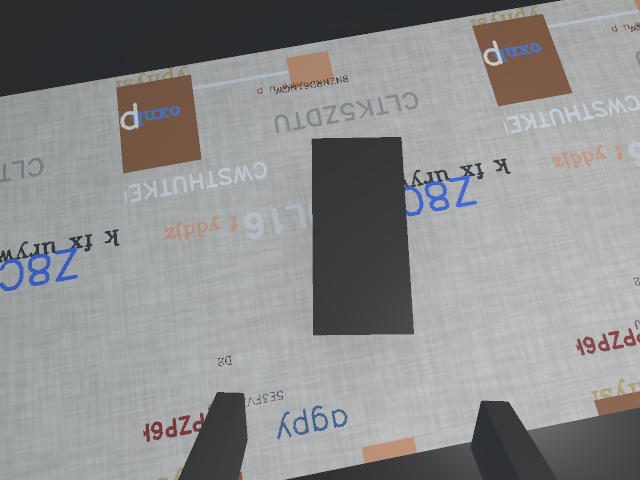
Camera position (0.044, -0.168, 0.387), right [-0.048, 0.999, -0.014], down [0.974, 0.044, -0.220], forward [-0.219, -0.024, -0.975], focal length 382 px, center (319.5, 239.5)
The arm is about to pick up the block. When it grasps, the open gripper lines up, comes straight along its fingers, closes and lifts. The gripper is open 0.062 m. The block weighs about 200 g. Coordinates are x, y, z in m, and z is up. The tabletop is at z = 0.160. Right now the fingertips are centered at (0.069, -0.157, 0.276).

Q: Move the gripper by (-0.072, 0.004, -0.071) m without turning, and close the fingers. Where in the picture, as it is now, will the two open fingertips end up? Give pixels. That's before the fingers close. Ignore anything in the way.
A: (297, 228) and (423, 231)

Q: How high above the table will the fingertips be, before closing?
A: 0.045 m

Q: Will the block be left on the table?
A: No.

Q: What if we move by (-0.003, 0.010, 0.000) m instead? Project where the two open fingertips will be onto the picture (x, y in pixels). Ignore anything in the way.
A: (283, 406) and (512, 414)
